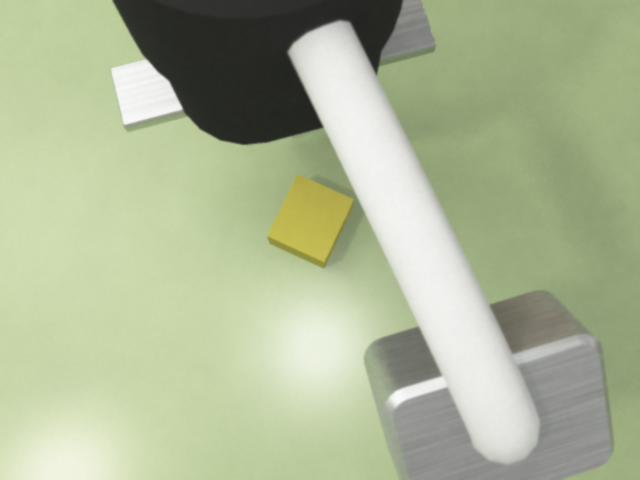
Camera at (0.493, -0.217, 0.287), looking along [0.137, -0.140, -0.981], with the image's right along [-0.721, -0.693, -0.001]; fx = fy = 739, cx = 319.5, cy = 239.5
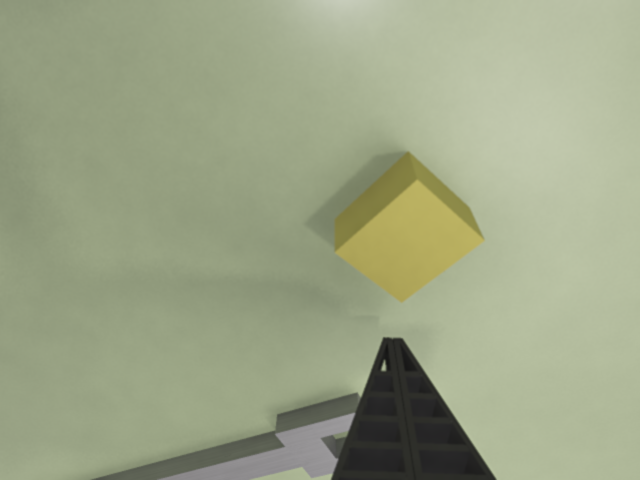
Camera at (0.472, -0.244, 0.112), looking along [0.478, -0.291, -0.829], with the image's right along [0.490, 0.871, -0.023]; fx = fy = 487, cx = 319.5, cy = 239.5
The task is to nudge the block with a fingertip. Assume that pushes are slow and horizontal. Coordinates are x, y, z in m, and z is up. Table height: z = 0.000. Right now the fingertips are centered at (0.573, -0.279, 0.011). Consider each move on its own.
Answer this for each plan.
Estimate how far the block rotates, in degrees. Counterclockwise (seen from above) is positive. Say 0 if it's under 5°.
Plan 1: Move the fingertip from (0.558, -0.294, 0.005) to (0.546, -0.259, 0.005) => 42
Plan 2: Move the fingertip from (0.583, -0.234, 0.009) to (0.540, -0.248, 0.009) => 32
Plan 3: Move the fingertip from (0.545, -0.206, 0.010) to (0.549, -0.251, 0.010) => -20
